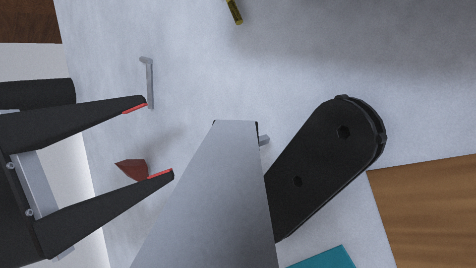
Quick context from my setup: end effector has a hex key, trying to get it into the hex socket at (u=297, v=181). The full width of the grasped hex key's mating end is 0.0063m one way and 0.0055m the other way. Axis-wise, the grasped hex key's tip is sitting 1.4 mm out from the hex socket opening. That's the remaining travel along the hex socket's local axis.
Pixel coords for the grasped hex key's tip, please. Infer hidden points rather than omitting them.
(265, 139)
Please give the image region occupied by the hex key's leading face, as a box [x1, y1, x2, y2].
[260, 134, 270, 144]
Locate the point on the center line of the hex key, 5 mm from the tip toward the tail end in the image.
(262, 140)
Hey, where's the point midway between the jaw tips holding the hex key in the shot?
(235, 150)
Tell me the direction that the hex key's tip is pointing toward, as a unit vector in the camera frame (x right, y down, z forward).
[0.42, -0.09, 0.90]
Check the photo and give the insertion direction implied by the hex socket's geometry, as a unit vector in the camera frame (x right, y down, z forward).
[0.77, -0.17, 0.62]
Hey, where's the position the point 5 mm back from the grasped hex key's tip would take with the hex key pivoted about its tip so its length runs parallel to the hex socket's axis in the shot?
(259, 140)
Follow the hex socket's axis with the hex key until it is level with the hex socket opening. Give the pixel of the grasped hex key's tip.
(267, 138)
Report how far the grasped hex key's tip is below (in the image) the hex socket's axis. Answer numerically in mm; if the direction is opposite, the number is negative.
-28
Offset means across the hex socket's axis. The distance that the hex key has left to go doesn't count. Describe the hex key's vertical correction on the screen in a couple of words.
Move it down
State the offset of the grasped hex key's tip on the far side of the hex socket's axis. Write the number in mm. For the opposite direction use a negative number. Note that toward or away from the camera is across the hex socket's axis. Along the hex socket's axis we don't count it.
12
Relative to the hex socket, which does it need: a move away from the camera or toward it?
toward
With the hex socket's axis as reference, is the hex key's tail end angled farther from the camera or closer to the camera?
closer
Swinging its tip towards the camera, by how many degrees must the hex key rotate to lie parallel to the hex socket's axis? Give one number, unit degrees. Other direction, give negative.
26
